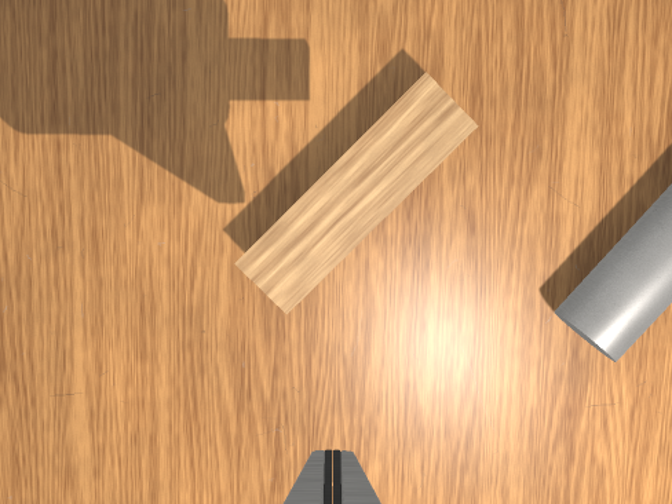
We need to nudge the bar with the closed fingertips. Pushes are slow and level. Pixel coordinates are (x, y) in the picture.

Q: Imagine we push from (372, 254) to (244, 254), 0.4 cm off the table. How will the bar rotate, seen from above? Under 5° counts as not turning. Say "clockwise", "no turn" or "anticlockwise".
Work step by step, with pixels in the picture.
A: In the picture, it goes mostly left.
The center of mass is at (353, 194).
The push's line passes below the center of mass.
Pushing left, below the center of mass, turns it clockwise.
Answer: clockwise
